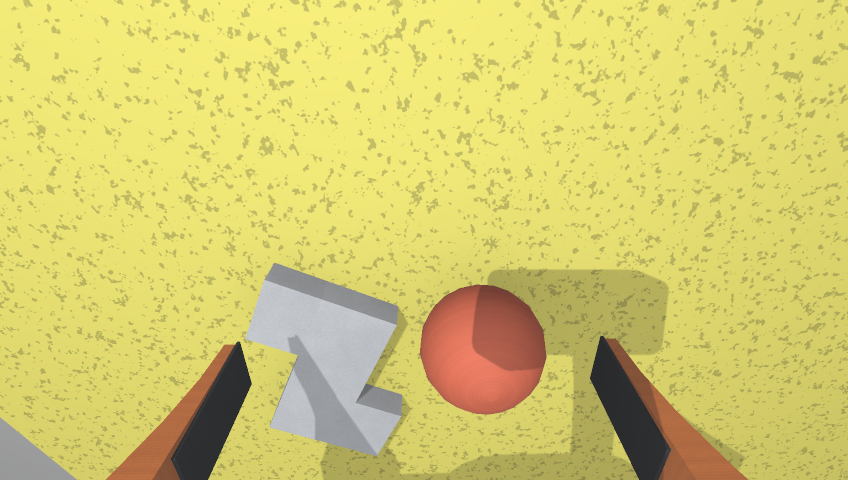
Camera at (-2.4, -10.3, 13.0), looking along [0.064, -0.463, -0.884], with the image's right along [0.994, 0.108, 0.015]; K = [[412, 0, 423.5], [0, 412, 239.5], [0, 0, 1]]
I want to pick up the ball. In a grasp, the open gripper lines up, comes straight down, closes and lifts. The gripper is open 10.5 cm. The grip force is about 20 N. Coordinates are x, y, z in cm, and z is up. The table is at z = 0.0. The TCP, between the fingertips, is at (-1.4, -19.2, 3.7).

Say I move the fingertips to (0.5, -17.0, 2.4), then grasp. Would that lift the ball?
No

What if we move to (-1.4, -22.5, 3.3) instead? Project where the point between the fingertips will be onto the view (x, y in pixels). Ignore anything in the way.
(411, 423)

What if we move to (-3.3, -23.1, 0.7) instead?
(362, 374)

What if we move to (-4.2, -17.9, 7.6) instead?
(288, 441)

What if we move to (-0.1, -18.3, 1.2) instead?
(460, 290)

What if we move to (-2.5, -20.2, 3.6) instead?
(381, 378)

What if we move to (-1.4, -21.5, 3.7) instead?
(413, 412)
